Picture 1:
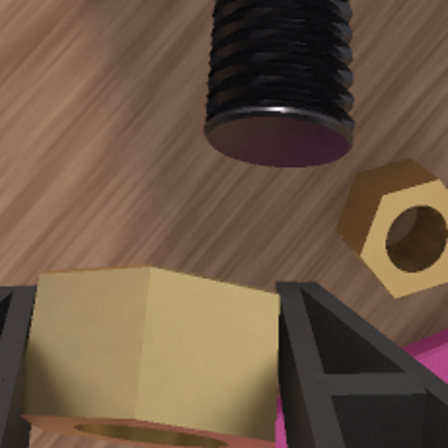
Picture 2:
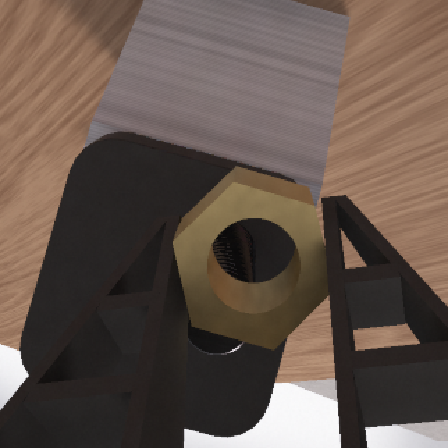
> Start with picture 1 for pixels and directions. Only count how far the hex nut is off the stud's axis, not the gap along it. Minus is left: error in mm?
-8 mm

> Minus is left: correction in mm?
8 mm

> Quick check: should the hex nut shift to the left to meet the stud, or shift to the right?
It should shift to the right.

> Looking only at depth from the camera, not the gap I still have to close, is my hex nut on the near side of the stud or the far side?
It's on the far side.
